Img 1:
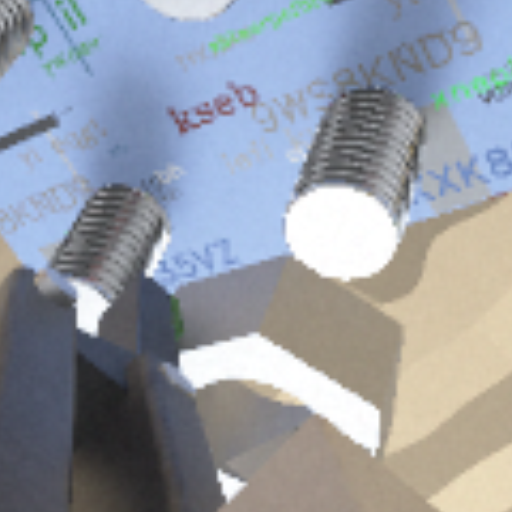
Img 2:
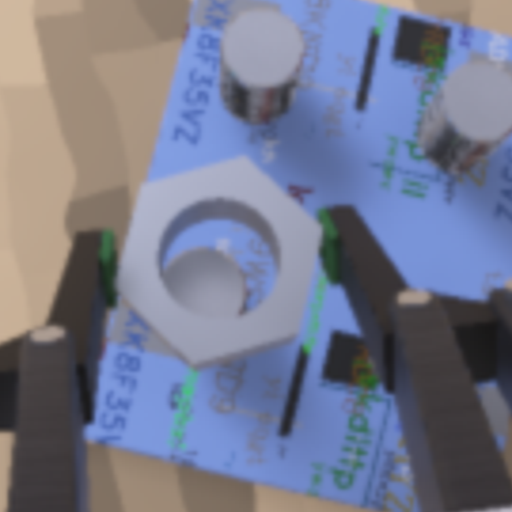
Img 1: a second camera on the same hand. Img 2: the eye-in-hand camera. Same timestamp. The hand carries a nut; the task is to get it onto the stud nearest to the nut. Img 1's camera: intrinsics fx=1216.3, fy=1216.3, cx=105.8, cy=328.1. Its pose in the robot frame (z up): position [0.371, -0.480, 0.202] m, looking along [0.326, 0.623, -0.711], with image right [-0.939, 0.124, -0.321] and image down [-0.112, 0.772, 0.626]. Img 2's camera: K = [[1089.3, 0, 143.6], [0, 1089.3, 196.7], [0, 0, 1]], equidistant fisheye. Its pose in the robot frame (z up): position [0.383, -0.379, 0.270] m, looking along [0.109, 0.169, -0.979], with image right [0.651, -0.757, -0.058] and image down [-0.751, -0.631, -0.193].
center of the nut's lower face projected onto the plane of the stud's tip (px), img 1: x=331, y=219
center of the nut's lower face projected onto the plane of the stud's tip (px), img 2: x=217, y=294
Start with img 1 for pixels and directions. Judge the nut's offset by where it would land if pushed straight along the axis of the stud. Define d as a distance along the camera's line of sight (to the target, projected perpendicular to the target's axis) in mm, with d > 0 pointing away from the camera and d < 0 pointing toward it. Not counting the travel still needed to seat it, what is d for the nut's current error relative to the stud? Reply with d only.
-2
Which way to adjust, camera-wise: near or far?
Far.
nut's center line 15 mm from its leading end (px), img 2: x=219, y=260
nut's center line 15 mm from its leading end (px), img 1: x=259, y=424
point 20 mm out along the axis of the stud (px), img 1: x=315, y=308
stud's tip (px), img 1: x=340, y=234
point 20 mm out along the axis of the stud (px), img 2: x=202, y=279
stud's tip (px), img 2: x=203, y=290
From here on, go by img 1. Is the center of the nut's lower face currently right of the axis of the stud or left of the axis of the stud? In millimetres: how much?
left, 2 mm
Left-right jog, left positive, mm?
-2 mm
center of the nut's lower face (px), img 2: x=218, y=274
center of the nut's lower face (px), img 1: x=286, y=352
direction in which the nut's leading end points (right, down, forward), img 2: [0.06, 0.24, 0.97]
